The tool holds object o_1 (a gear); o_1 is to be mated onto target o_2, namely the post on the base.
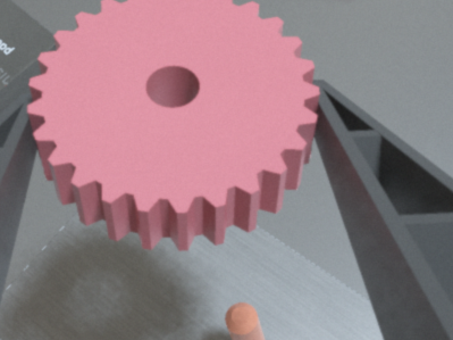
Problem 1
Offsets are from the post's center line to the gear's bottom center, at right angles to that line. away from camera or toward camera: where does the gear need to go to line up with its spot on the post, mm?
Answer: toward camera, 1 mm
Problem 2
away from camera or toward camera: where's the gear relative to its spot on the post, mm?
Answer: away from camera, 1 mm
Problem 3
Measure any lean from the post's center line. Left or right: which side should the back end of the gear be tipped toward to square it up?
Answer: Left
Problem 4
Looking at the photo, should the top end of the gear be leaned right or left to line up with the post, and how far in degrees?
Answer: Left, 10°
